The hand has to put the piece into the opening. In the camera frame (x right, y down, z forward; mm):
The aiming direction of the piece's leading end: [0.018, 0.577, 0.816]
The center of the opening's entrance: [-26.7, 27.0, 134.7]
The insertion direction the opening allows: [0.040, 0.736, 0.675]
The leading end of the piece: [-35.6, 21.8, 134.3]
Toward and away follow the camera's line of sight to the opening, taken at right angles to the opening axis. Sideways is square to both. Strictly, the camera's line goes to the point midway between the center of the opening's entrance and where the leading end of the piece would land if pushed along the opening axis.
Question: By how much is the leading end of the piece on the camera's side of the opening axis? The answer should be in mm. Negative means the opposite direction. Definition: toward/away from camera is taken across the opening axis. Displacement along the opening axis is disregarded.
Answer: -6
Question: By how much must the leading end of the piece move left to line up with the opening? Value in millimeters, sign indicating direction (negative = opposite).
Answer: -7
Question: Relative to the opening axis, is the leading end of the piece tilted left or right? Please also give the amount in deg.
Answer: 4° right
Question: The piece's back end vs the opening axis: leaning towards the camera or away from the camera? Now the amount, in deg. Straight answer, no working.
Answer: 12° towards
